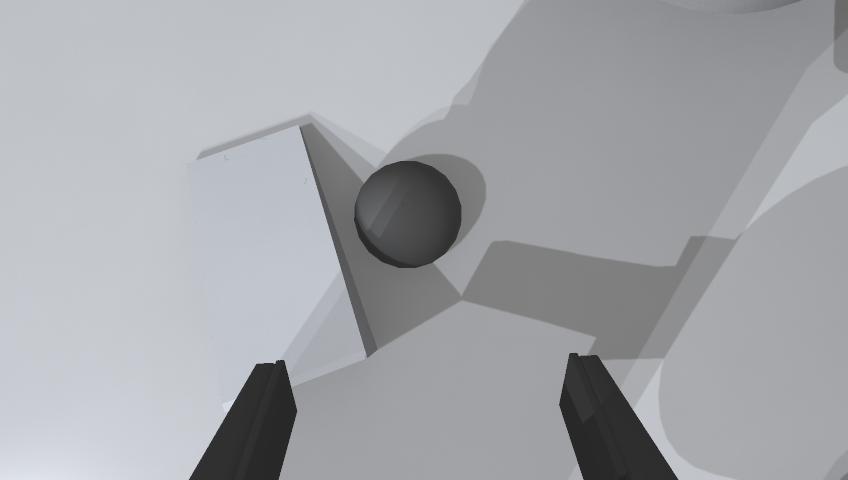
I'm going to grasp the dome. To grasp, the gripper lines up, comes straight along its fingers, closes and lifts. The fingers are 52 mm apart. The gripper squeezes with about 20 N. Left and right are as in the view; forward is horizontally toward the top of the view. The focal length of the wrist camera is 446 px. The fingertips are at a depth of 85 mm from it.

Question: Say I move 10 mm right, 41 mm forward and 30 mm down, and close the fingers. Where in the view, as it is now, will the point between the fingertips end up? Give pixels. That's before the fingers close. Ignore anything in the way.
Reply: [464, 209]

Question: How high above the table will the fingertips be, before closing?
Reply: 12 mm

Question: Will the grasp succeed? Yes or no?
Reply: No

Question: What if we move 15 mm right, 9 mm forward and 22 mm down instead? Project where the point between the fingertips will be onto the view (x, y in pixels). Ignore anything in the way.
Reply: [487, 327]

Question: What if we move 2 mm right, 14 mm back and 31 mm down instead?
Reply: [434, 420]

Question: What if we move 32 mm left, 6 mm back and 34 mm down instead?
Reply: [307, 386]

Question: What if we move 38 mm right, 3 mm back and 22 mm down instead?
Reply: [587, 382]
